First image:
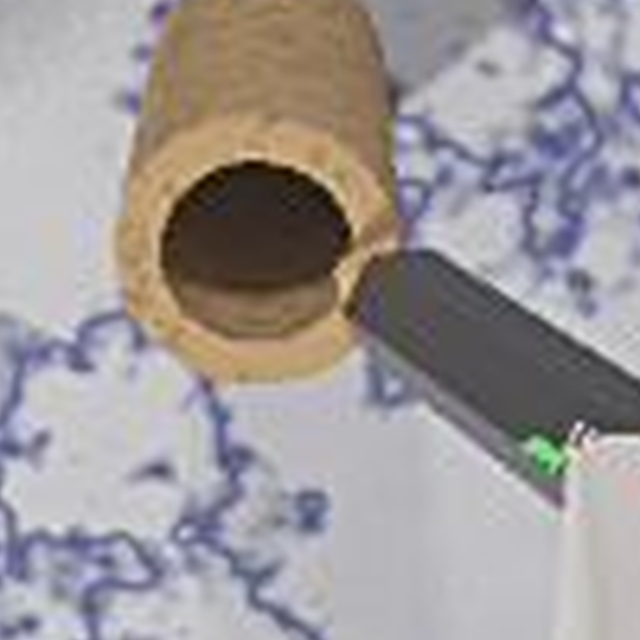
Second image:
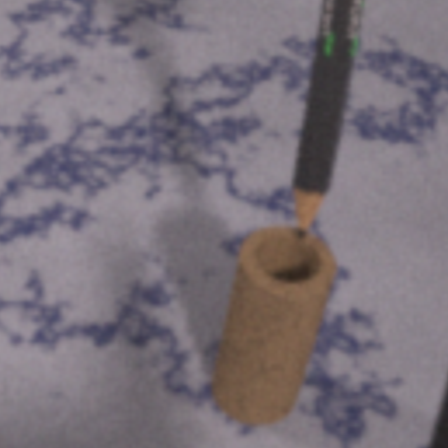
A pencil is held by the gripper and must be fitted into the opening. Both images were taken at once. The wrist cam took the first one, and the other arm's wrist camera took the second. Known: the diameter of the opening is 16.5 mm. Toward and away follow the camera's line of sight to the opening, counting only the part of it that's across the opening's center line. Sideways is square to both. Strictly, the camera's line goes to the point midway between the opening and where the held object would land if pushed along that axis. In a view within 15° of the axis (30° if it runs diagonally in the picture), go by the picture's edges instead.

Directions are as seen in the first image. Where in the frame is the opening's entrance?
[257, 253]
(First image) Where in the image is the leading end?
[339, 261]
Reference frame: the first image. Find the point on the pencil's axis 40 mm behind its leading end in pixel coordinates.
[544, 405]
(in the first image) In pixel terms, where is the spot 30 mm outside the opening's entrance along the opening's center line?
[248, 406]
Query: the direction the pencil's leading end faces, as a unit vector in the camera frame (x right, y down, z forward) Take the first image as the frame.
[-0.35, -0.19, 0.92]
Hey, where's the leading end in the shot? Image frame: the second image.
[300, 239]
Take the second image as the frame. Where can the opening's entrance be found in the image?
[288, 258]
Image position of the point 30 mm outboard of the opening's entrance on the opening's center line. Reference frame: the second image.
[311, 163]
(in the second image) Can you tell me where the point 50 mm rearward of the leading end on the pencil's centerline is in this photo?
[337, 41]
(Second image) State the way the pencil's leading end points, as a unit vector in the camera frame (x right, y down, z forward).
[-0.08, 0.92, 0.38]
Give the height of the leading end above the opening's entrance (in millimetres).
1 mm
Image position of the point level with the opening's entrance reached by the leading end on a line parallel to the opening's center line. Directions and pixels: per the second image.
[299, 242]
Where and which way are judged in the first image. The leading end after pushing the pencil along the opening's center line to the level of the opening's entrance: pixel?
[339, 257]
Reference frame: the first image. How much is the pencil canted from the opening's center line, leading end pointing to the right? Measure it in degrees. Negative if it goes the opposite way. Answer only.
-20
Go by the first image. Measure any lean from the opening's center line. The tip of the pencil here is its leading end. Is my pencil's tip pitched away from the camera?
Yes.
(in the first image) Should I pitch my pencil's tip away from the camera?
No.
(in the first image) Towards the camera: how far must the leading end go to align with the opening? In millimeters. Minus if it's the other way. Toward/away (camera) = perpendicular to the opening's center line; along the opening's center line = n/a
0
